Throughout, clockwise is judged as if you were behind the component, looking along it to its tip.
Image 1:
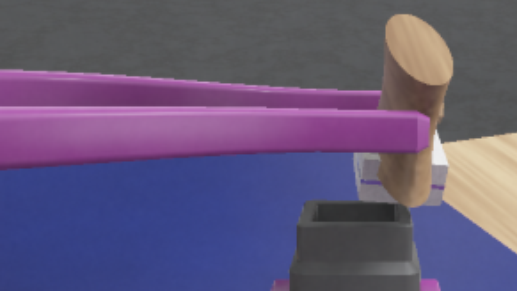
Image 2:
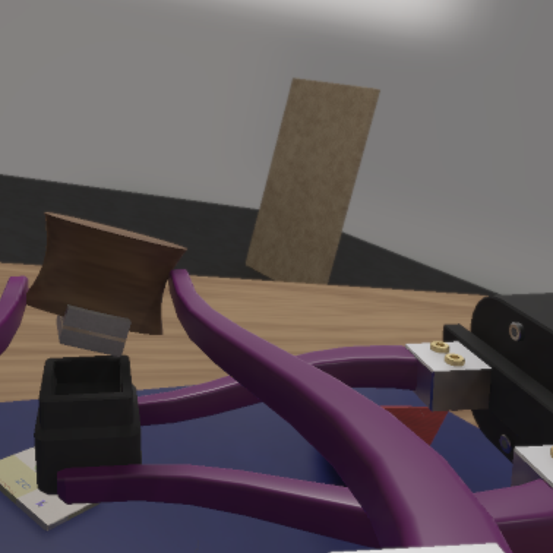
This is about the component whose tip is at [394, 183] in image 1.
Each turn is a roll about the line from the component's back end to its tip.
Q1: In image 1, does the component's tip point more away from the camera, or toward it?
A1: away

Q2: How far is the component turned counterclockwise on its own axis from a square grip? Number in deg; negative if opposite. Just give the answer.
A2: 7
